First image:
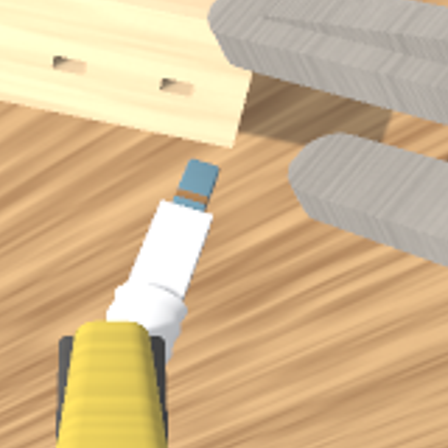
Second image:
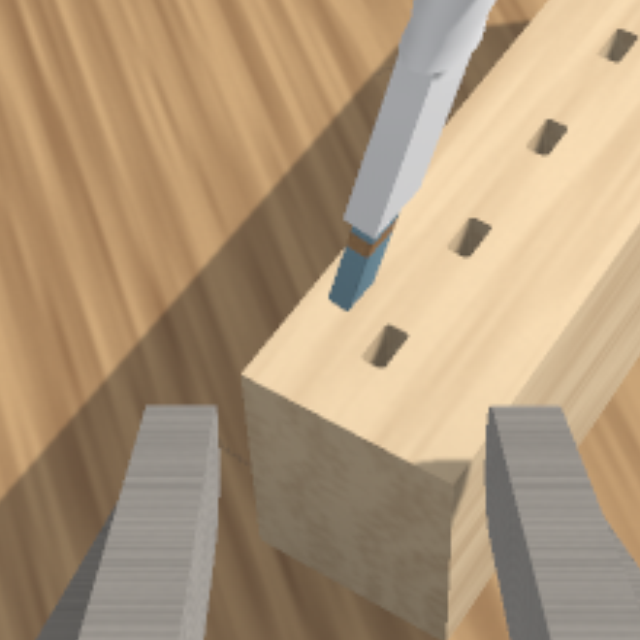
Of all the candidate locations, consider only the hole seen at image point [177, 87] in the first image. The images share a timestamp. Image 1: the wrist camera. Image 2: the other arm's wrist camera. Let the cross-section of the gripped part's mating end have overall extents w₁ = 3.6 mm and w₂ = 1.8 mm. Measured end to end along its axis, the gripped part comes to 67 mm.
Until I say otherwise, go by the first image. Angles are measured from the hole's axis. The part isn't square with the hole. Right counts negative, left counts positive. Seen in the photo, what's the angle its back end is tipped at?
7°
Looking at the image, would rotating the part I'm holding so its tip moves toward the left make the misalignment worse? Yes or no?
No
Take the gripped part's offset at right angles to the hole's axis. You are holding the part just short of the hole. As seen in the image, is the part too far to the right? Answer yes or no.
Yes
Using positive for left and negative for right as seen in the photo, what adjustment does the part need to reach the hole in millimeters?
+5 mm
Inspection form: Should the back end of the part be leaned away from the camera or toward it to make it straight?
The back end should be leaned 12° away from the camera.
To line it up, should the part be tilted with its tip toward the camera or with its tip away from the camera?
Tilt it 12° with its tip toward the camera.
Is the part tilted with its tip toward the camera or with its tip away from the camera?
It's tilted 12° with its tip away from the camera.
